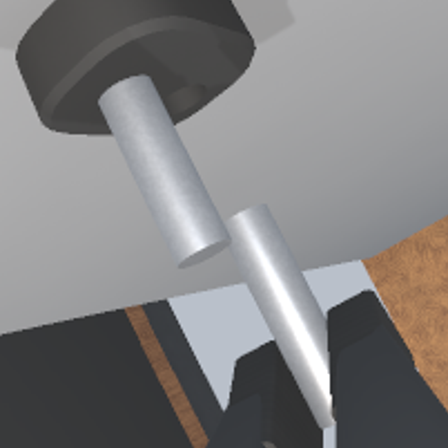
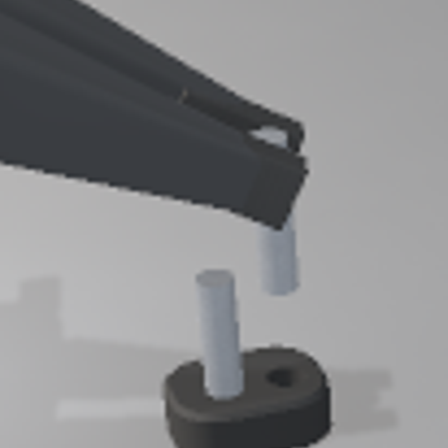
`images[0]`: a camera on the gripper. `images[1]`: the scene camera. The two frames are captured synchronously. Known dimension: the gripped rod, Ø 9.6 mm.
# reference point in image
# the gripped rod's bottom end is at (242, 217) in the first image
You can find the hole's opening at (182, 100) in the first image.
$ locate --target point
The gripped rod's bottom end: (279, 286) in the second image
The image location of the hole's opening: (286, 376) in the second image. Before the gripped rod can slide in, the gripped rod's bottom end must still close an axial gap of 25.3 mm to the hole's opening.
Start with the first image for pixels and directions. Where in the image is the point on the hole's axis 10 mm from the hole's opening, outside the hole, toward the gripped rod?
(204, 144)

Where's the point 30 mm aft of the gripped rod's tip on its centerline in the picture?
(320, 369)

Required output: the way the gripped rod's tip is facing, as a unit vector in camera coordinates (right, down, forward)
[-0.46, -0.89, 0.04]

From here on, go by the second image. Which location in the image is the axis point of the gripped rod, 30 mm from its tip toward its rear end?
(270, 173)

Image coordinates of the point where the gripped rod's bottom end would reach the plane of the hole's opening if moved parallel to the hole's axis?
(286, 376)

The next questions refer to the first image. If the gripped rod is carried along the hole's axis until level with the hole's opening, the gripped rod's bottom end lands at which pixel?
(182, 100)
